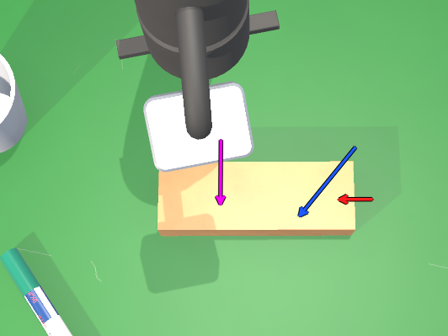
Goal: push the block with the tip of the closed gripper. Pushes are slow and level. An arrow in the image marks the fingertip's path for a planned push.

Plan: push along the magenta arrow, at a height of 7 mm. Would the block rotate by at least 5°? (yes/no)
yes
